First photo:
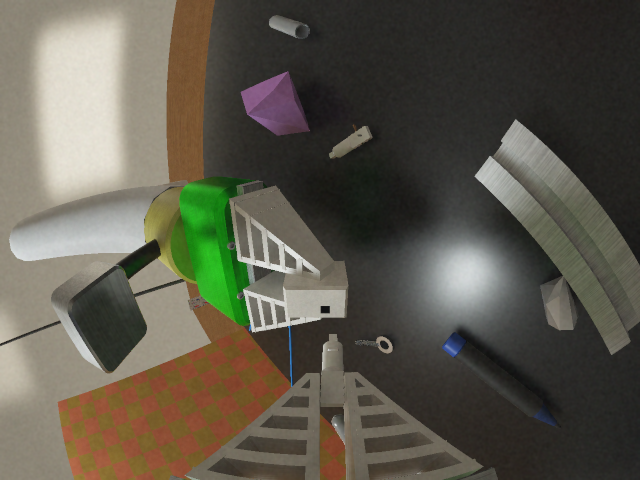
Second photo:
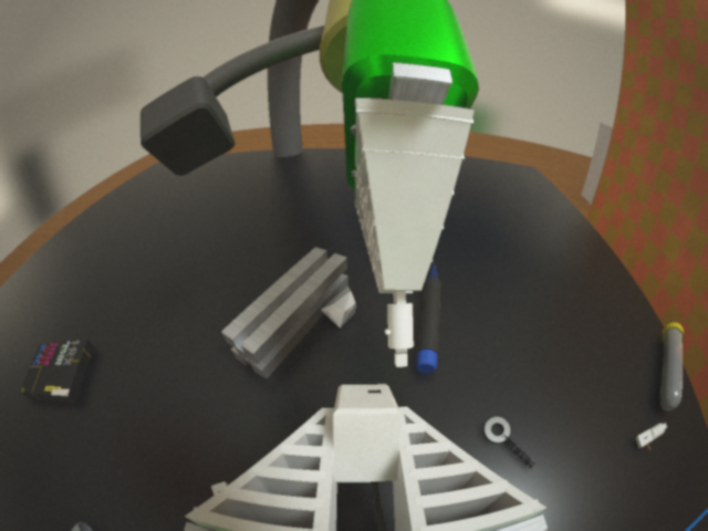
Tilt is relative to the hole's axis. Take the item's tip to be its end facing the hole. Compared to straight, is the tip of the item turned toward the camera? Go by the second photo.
No
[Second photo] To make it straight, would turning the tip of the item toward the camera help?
Yes
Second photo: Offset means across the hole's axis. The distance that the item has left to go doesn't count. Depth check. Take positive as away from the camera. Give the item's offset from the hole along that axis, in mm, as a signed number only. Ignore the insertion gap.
+4.8
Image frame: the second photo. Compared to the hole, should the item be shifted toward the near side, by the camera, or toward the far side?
Toward the near side, 4.8 mm.
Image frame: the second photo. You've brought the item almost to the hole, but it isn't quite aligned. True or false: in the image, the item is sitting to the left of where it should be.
False
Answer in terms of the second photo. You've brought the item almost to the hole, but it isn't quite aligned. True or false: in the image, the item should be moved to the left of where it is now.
True
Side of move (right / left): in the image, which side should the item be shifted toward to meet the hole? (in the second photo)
Left
